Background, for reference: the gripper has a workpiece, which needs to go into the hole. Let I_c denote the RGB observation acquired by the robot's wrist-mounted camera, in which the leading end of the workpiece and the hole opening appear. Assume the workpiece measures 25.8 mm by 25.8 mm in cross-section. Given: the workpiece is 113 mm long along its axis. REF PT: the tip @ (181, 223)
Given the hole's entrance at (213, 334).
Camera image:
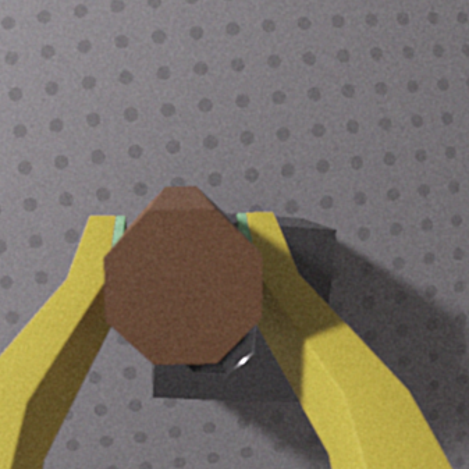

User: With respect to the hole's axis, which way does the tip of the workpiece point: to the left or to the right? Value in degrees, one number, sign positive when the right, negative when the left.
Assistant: 3
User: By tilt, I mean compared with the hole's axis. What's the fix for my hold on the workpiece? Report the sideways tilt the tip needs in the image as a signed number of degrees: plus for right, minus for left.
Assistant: -3°
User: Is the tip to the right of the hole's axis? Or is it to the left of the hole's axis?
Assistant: Left
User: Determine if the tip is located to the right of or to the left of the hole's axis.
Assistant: Left
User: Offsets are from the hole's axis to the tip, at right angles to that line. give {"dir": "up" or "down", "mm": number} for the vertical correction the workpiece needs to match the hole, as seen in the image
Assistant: {"dir": "down", "mm": 40.5}
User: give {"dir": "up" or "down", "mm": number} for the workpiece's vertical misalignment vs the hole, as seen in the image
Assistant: {"dir": "up", "mm": 40.5}
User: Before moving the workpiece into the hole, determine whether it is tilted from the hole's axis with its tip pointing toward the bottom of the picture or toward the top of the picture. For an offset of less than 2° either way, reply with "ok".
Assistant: ok
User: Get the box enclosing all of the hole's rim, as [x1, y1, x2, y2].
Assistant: [171, 294, 254, 373]
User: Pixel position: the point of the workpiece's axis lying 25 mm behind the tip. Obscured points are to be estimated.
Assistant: (181, 231)
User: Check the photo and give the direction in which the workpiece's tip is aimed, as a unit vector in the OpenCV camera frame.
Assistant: [-0.02, -0.12, 0.99]
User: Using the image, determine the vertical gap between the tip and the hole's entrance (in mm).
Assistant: 2.7
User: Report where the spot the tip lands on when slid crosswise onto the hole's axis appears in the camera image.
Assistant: (214, 336)
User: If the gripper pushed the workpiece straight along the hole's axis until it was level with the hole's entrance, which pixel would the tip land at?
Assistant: (181, 222)
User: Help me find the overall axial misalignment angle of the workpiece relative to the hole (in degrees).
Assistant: 3
